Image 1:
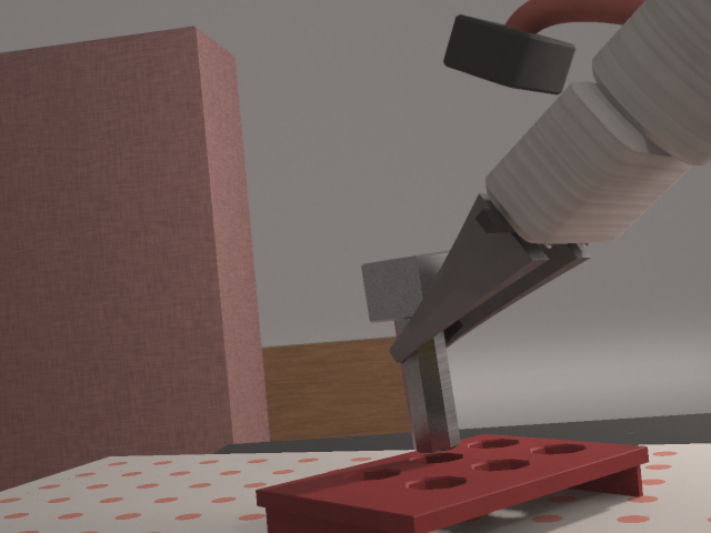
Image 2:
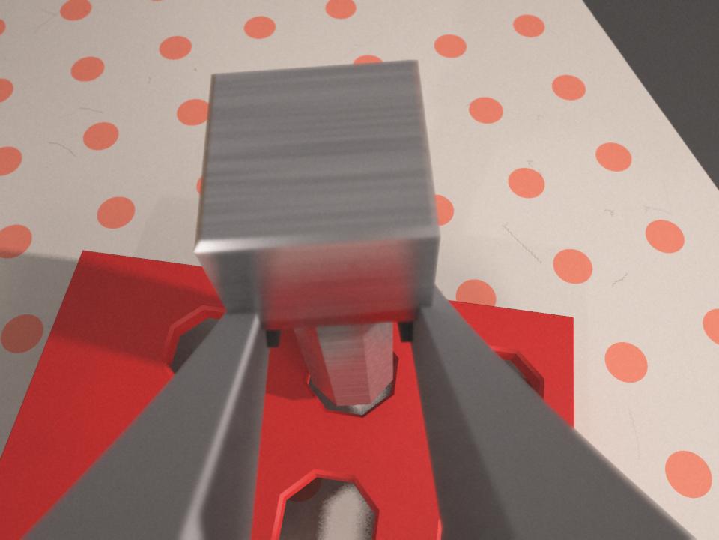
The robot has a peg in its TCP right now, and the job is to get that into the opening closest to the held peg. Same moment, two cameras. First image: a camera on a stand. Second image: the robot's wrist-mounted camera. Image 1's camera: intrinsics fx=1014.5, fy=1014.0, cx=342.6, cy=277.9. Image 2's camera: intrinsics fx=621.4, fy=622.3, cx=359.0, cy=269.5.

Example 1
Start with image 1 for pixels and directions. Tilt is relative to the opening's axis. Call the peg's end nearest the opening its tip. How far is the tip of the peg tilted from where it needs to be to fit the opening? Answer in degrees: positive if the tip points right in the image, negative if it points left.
+4°
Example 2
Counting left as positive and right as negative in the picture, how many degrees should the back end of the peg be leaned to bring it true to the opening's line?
-4°
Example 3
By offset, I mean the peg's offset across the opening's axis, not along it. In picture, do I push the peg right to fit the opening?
No
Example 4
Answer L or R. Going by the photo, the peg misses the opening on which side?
R
